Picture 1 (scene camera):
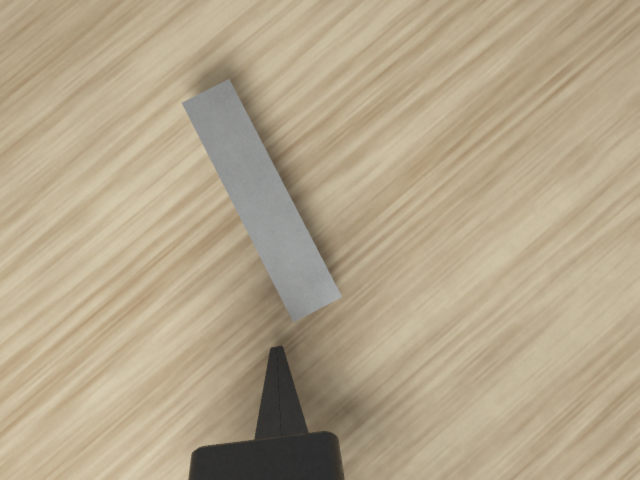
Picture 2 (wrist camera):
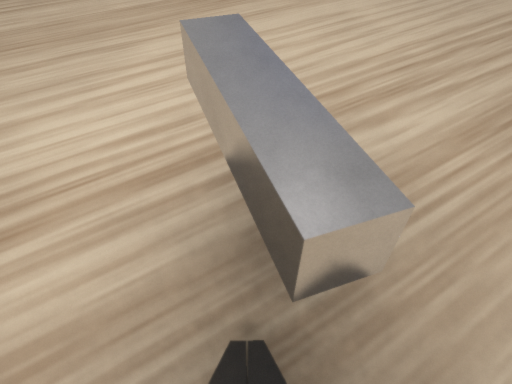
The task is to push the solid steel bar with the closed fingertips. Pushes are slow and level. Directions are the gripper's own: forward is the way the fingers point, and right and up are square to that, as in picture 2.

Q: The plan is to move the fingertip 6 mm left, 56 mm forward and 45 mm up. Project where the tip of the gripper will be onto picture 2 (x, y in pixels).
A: (230, 163)

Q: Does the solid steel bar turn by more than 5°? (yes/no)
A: no

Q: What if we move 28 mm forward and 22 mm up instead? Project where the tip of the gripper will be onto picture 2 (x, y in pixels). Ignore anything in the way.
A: (246, 238)

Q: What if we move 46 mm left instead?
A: (57, 361)
